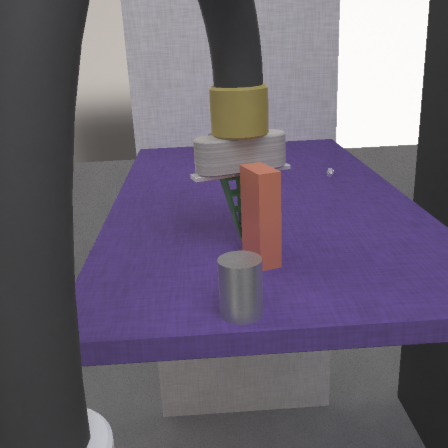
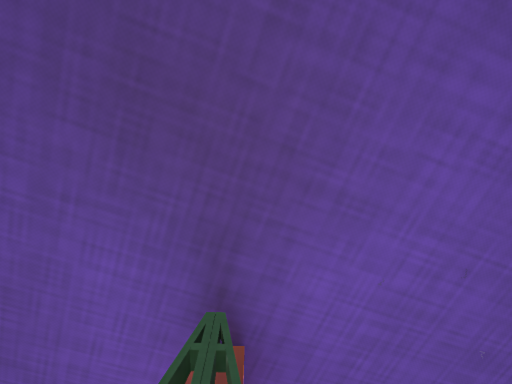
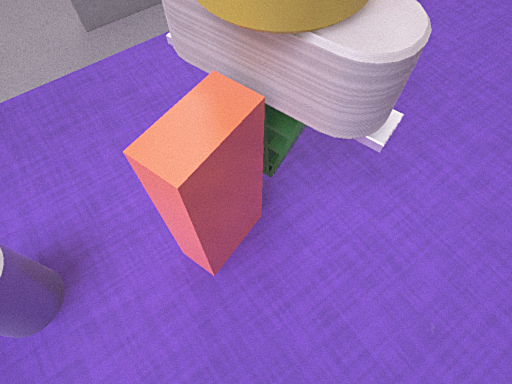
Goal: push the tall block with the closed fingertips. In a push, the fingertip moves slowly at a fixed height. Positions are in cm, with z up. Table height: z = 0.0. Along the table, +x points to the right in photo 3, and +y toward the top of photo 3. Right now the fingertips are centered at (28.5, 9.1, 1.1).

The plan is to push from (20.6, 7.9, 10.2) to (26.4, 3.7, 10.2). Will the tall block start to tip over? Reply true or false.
true
